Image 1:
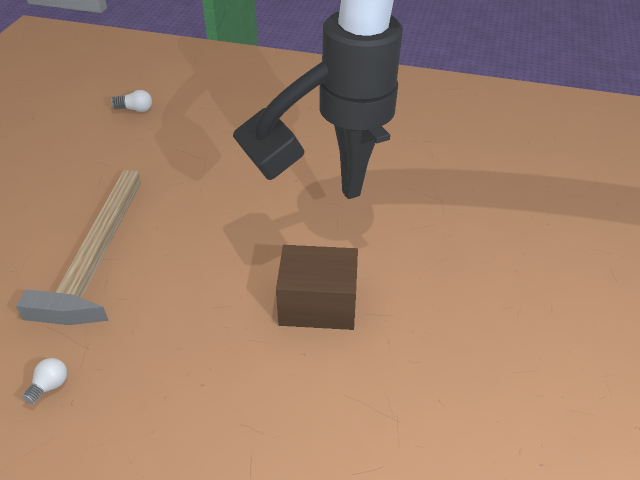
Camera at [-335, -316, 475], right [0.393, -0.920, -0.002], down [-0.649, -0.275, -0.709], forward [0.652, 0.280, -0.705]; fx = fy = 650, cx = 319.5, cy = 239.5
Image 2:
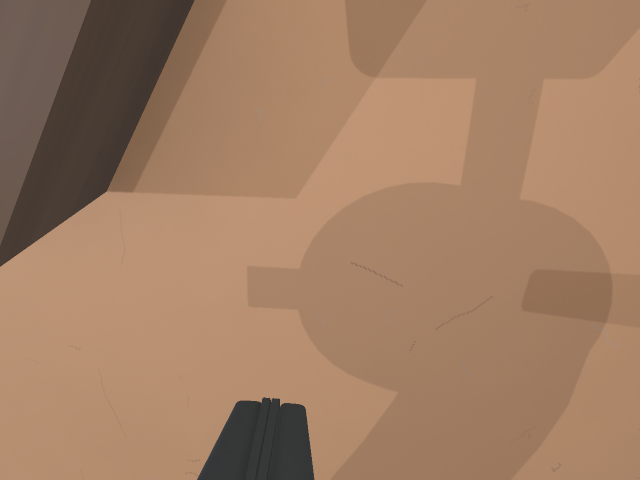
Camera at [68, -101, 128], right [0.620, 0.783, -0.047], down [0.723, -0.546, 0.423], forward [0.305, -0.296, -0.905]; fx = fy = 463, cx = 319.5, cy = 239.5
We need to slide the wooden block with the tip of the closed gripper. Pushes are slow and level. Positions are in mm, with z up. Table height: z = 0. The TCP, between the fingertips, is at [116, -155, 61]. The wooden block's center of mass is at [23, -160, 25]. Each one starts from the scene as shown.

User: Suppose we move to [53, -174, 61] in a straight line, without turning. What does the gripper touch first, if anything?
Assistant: Nothing

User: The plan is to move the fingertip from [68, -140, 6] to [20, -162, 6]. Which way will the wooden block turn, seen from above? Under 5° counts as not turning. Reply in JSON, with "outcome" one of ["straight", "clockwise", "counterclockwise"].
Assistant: {"outcome": "straight"}

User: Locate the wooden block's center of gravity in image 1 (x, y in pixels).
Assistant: [318, 287]

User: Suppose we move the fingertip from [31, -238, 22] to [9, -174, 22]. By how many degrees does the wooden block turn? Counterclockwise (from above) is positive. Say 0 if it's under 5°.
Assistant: -22

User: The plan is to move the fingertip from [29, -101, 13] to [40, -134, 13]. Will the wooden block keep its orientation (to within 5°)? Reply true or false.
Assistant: false
